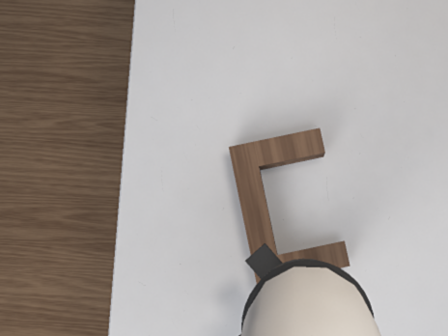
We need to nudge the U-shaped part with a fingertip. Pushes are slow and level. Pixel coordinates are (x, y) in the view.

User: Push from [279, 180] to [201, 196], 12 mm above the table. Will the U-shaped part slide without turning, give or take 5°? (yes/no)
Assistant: no
